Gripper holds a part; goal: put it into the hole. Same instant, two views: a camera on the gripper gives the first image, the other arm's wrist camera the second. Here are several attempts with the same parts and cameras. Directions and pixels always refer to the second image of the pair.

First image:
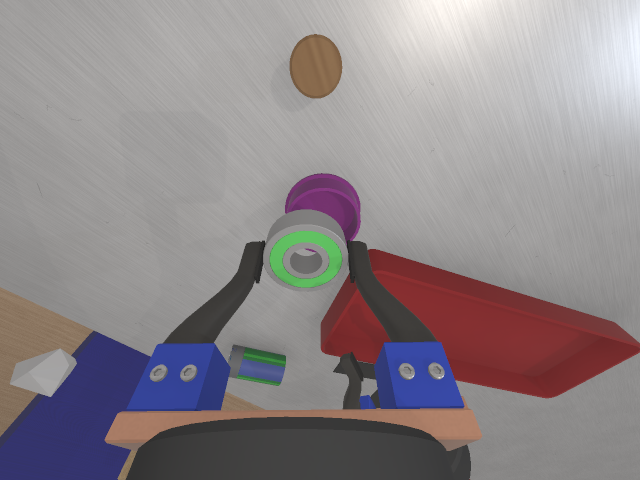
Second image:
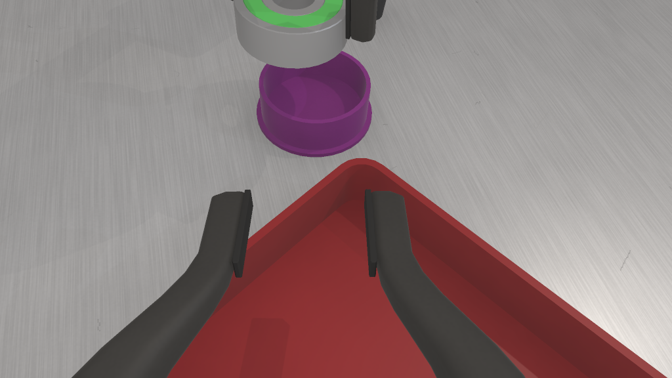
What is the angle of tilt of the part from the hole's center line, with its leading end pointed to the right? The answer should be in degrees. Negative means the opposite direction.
-2
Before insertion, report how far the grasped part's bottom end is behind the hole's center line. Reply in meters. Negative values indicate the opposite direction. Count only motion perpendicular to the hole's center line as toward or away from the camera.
0.0036
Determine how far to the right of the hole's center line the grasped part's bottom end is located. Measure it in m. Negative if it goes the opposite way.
-0.0079
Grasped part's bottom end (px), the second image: [292, 30]
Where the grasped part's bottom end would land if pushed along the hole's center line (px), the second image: [294, 75]

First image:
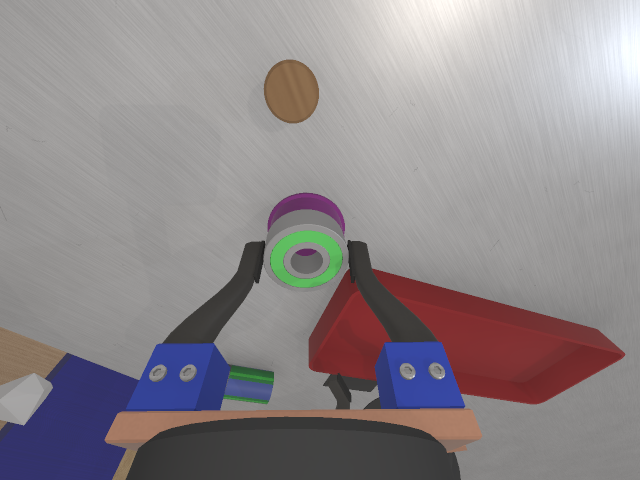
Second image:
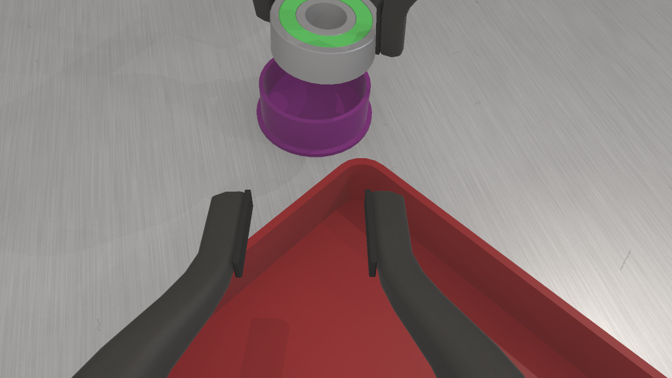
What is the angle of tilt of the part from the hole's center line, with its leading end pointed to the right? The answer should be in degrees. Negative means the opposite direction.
-2
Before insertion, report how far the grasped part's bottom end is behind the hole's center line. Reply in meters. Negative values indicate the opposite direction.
0.0068
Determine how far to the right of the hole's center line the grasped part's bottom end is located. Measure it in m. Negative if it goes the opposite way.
0.0027
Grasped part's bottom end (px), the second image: [323, 47]
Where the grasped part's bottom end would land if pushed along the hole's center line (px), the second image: [322, 69]

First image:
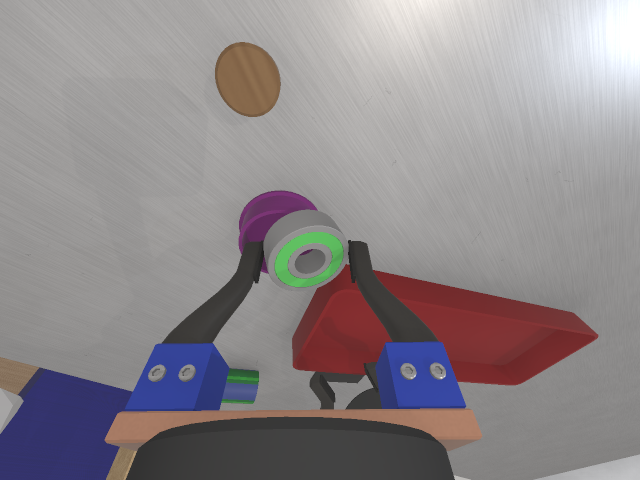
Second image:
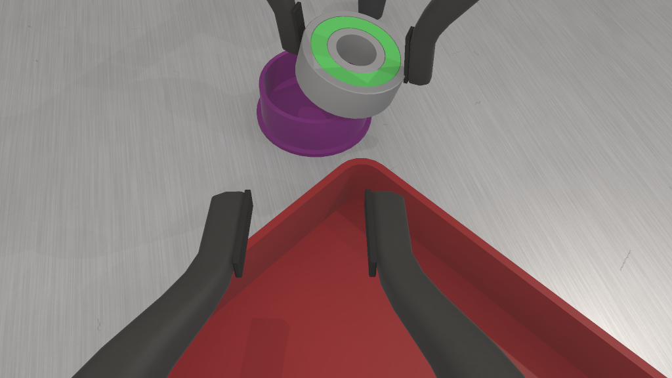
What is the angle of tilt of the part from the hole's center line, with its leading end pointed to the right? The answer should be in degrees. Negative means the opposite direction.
-11
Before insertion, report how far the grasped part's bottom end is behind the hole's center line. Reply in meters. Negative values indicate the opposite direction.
-0.0007
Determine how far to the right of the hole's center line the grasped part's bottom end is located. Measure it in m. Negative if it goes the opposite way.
0.0115
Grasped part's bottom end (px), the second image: [346, 76]
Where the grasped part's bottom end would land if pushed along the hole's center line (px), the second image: [345, 84]
